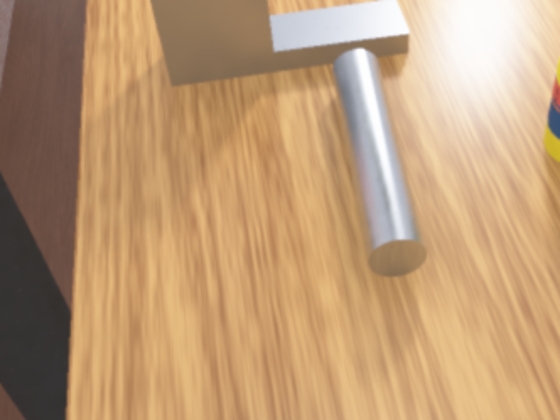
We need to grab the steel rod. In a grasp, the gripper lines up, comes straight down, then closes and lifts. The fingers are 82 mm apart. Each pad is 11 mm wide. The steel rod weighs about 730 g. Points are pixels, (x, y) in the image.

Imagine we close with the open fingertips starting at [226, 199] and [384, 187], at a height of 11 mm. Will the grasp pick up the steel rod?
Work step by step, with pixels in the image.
Way in: a finger hits the steel rod at [385, 171].
Answer: No
